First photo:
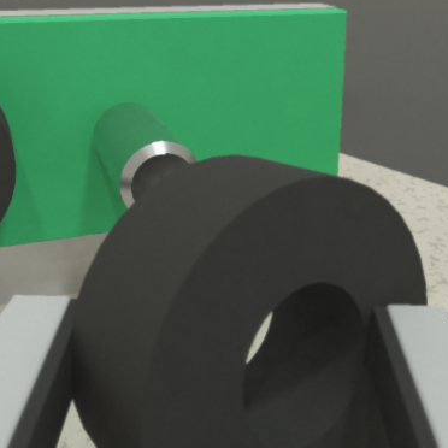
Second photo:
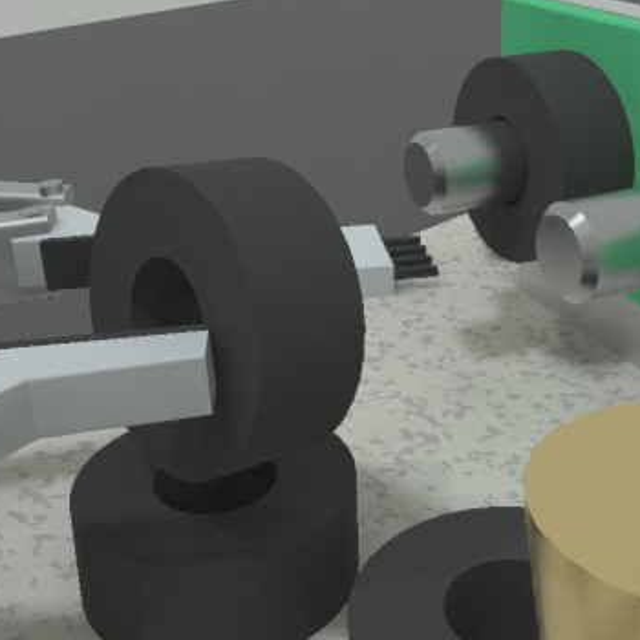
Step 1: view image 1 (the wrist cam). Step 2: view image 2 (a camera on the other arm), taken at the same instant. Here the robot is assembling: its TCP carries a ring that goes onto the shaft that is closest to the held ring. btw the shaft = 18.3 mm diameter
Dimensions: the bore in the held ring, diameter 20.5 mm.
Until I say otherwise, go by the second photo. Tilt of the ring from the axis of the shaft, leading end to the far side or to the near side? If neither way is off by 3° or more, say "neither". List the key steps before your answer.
If it were straight, the ring would be seen about 73° from end-on
It's seen about 55° from end-on
Its tail end leans 73 - 55 = 18° to the near side, so its leading end points to the far side
Answer: far side

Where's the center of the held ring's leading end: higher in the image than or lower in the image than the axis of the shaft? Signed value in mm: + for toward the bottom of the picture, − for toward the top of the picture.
-2.0

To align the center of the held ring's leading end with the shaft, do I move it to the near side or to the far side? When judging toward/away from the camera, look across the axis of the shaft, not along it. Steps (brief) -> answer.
The second photo: leading end at (268, 303), shaft at (558, 254)
The first photo: leading end at (219, 314), shaft at (163, 184)
Let g be the gap along the axis, d the offset away from the second photo's camera, and s the offset downward in the second photo
s ≈ -2.0 mm
In the second photo it looks 46.3 mm out along the axis: 0.84 g + 0.54 d = 46.3
In the first photo it looks -4.6 mm across the axis (right is positive): -0.99 d - 0.13 s = -4.6
Solving: g = 52.0 mm, d = 4.9 mm
Answer: near side
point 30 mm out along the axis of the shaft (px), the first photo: (206, 243)
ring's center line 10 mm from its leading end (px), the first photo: (263, 339)
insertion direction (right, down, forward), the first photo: [-0.35, -0.21, 0.91]
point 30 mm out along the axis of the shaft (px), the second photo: (405, 287)
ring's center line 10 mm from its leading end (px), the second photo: (215, 314)
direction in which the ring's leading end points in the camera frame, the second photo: [0.72, -0.11, 0.68]
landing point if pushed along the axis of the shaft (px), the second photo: (541, 246)
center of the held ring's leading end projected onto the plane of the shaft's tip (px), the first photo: (139, 188)

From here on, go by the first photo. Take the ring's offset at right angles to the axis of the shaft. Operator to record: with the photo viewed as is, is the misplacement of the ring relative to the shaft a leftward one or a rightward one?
Leftward

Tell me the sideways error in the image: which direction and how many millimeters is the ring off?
Left, 5.3 mm

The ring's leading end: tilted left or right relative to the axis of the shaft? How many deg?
left, 17°

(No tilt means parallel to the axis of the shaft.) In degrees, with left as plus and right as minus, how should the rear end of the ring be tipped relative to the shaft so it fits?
+17°
